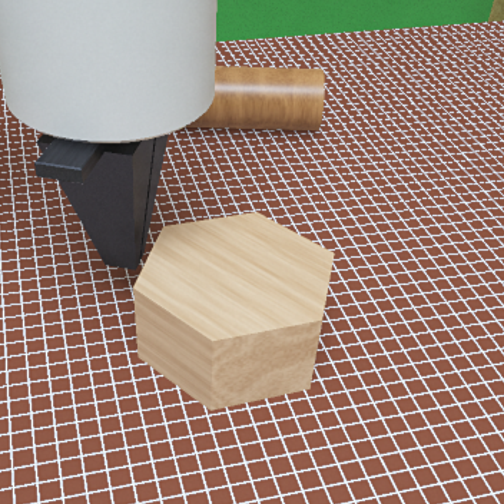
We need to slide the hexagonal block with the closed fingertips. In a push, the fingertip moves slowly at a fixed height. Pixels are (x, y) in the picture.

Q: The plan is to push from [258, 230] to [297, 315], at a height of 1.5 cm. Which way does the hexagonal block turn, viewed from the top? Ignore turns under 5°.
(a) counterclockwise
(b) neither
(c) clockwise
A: c
